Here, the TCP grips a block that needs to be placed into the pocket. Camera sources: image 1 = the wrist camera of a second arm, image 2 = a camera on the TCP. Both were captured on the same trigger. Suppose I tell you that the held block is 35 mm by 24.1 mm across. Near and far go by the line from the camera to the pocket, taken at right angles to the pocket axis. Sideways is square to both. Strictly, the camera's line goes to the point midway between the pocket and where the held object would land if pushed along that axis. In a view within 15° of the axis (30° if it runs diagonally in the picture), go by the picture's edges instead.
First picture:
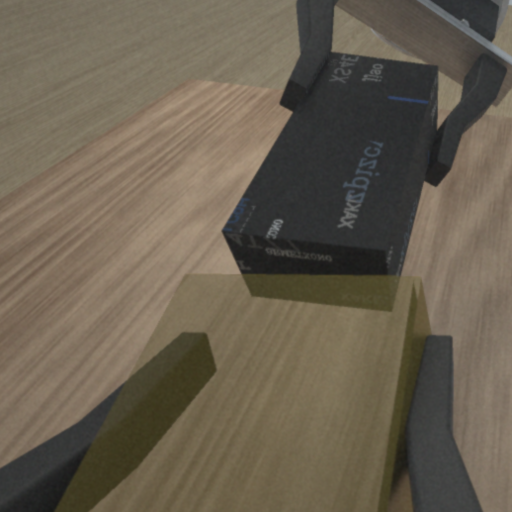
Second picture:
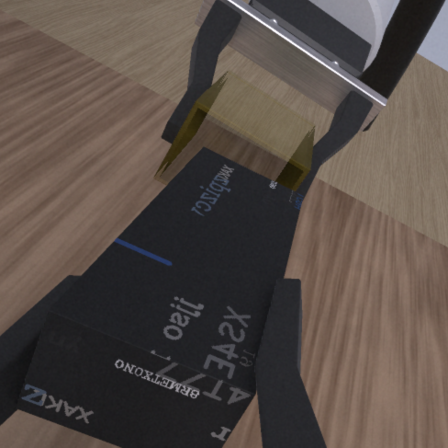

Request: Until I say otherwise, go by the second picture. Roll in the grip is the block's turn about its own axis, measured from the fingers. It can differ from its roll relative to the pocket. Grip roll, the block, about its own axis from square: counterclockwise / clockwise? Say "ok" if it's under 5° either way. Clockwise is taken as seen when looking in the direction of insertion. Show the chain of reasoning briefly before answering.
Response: Across its tip, its midline runs from [190, 177] to [287, 224]
Square in the fingers, that would run from [187, 200] to [292, 201]
So it's rolled about 28° clockwise
=> clockwise
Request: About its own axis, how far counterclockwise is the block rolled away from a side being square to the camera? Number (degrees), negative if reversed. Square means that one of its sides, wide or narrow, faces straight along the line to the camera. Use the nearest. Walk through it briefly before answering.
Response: Across its tip, its midline runs from [190, 177] to [287, 224]
Square to the camera, that would run from [190, 176] to [287, 225]
So it's rolled about 2° counterclockwise
=> 2
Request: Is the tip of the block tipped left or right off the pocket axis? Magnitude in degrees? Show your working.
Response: Tip at [239, 201]
50 mm back along its center line: [189, 296]
If it were straight, that would be at [199, 300]
The difference has a component of 11.7 px left
At about 4.47 px/mm, that's 11.7 / 4.47 = 2.6 mm
Its back end leans asin(2.6 / 50) = 3° that way, so its tip points right
=> 3° right
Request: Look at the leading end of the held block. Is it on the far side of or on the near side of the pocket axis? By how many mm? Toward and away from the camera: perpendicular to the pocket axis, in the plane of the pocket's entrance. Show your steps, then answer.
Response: The second picture: tip at [239, 201], pocket at [231, 174]
The first picture: tip at [313, 275], pocket at [326, 321]
Let g be the gap along the axis, d the offset away from the second picture's camera, and s the offset to the right in the second picture
s ≈ 6.2 mm
In the second picture it looks 6.8 mm out along the axis: 0.44 g + 0.9 d - 0.04 s = 6.8
In the first picture it looks 9.7 mm out along the axis: 0.87 g - 0.48 d - 0.13 s = 9.7
Solving: g = 12.9 mm, d = 1.5 mm
=> 1.5 mm to the far side
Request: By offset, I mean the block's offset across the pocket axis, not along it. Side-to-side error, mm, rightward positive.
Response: 6.2 mm
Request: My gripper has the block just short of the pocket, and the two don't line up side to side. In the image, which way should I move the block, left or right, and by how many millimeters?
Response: Left, 6.2 mm
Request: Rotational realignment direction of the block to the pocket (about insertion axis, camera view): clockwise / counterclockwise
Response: clockwise
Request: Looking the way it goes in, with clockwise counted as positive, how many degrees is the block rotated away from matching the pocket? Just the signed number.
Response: -6
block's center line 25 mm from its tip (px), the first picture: [343, 201]
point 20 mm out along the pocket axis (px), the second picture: [218, 200]
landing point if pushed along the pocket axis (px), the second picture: [246, 184]
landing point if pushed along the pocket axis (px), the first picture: [297, 323]
